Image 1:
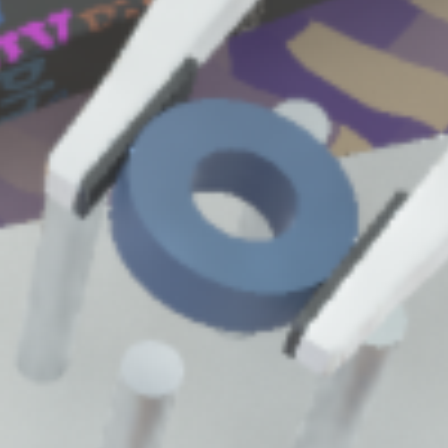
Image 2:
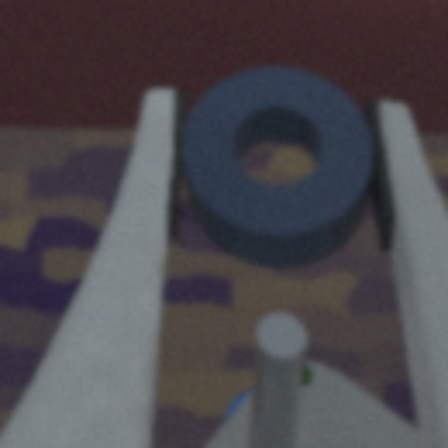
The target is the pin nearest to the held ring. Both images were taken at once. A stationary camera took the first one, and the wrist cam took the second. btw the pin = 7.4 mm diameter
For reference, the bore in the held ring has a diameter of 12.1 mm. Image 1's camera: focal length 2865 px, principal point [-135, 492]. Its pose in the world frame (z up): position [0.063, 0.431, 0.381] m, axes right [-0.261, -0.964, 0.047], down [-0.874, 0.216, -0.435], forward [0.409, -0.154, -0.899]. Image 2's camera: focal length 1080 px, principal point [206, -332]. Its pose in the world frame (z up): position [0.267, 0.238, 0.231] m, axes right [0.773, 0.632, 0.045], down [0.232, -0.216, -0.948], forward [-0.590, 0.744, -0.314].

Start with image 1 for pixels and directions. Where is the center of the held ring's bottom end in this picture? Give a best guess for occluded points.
[221, 236]
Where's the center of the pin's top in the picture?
[152, 368]
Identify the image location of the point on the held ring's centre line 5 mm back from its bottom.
[236, 208]
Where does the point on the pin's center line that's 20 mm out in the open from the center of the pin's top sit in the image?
[176, 283]
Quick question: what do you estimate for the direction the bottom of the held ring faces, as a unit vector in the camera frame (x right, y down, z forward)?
[-0.22, 0.52, 0.82]
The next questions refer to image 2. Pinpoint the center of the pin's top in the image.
[281, 335]
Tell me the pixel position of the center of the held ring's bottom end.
[277, 179]
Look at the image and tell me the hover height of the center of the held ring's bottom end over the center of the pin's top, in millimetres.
30.5 mm
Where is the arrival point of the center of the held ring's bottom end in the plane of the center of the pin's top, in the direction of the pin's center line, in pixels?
[263, 345]
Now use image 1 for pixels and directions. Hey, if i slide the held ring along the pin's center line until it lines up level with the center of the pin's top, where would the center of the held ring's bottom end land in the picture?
[180, 370]
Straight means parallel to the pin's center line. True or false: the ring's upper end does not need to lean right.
true
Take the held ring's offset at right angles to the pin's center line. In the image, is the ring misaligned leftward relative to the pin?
No
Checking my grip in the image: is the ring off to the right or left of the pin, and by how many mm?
Right, 3.2 mm
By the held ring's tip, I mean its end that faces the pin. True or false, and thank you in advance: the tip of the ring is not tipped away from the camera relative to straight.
True
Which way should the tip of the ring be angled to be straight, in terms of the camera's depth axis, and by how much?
Away from the camera, 9°
